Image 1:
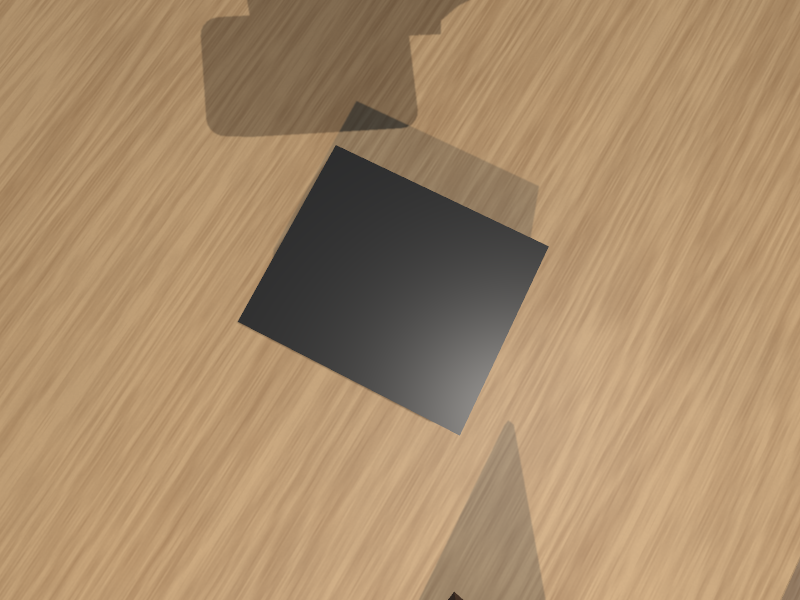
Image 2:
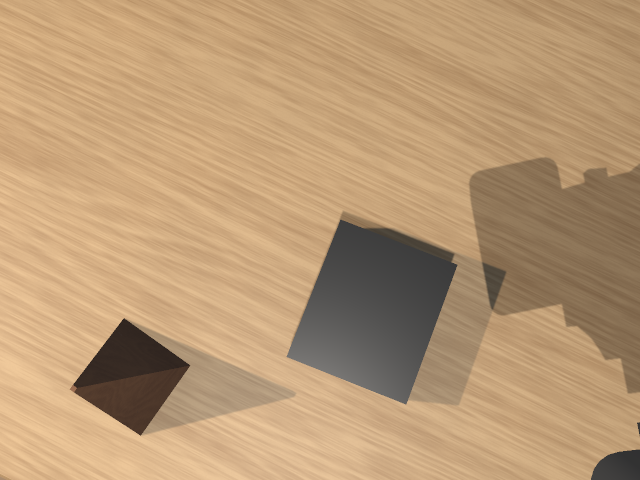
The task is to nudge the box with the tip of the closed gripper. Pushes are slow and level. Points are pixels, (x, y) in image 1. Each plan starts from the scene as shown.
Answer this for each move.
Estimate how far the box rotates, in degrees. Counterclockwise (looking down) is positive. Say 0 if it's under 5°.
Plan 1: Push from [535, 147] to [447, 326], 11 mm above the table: -26
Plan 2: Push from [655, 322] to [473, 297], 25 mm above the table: 0
